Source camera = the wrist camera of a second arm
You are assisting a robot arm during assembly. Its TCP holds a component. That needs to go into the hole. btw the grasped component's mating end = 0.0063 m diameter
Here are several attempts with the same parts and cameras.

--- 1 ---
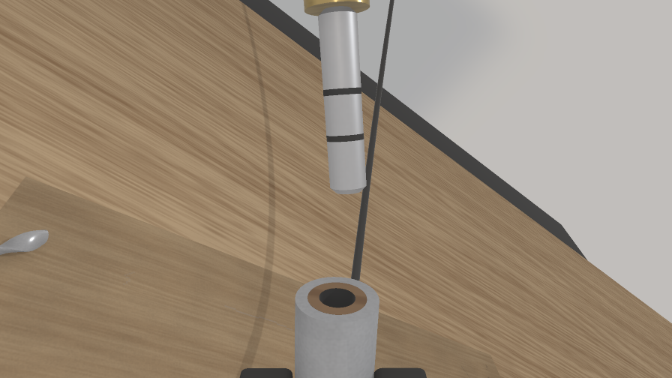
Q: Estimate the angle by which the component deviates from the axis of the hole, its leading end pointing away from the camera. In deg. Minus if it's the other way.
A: -6
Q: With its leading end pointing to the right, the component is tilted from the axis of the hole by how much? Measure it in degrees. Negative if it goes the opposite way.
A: +6
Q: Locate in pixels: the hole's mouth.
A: [337, 297]
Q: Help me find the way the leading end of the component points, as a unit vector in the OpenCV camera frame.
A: [0.07, 0.98, 0.20]

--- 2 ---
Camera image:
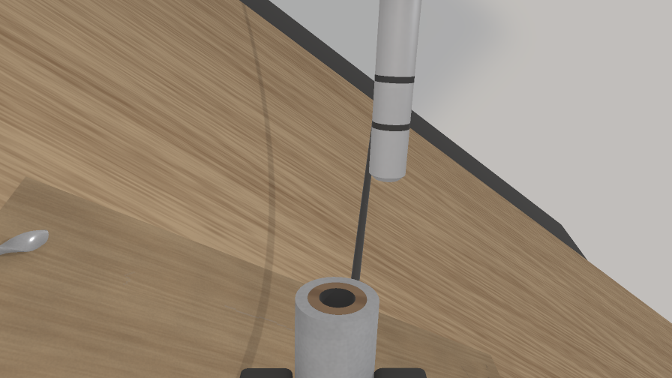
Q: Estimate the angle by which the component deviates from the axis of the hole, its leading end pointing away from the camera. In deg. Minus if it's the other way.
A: +3
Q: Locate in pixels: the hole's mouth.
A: [337, 297]
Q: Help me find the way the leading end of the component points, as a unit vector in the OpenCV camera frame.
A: [-0.03, 0.94, 0.34]

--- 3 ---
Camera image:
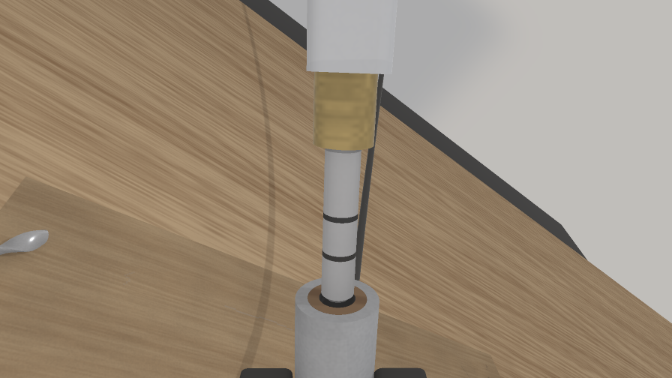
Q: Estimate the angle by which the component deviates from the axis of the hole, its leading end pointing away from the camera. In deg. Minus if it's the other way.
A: 0
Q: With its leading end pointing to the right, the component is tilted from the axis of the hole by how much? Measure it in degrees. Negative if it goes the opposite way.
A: 0
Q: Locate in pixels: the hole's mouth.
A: [337, 297]
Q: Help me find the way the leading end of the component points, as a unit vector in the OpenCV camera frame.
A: [-0.03, 0.96, 0.29]

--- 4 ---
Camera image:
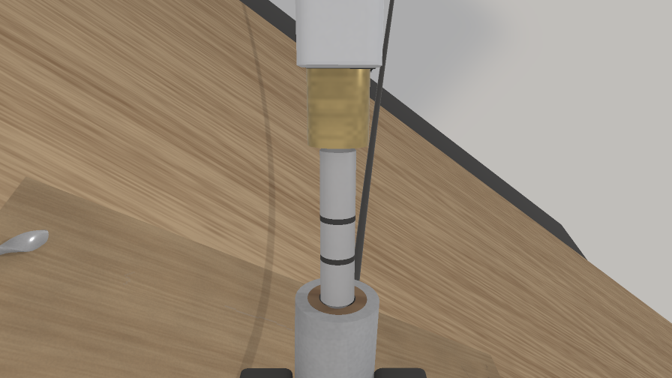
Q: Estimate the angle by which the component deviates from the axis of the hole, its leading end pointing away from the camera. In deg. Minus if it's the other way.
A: -4
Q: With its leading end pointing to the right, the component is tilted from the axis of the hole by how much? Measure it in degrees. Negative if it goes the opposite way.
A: +2
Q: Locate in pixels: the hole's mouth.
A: [337, 297]
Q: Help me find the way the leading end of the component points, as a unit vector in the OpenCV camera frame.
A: [0.00, 0.97, 0.23]

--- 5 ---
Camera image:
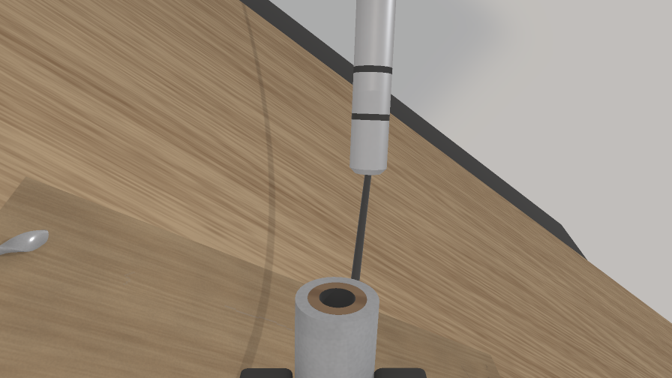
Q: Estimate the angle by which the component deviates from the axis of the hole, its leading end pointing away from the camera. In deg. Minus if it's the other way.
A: -7
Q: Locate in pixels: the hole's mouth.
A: [337, 297]
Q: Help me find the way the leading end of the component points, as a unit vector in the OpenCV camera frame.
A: [-0.04, 0.98, 0.17]
